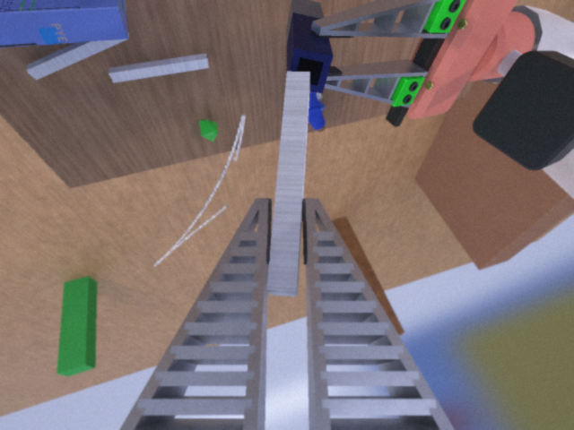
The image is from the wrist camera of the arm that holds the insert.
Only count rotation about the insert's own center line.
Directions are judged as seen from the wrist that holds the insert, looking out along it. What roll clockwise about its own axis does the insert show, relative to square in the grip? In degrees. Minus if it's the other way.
-4
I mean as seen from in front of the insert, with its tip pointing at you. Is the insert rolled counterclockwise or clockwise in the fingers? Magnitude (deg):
4° clockwise
